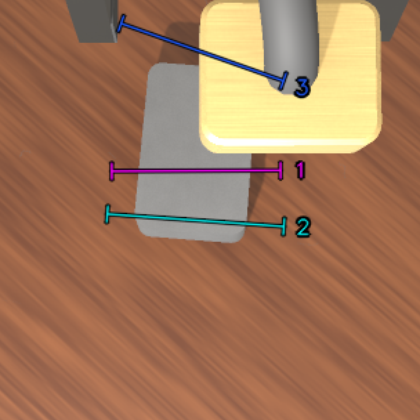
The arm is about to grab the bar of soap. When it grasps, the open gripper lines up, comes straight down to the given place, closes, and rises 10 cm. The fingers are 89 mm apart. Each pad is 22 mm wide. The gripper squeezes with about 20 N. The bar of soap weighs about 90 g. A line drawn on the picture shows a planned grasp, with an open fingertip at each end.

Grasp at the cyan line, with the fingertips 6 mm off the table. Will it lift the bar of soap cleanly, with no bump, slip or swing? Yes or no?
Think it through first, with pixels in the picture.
Open fingertips: (107, 214) and (283, 226)
Way in: clear.
The fingers overlap it by 19 mm from their tips.
Width at the pads: 53 mm
Once gripped, the pads press on it head-on.
Weight: about 90 g
Center of mass: (196, 153), 35 mm horizontally from the middle of where it's gripped
The pads can hold that.
Answer: Yes
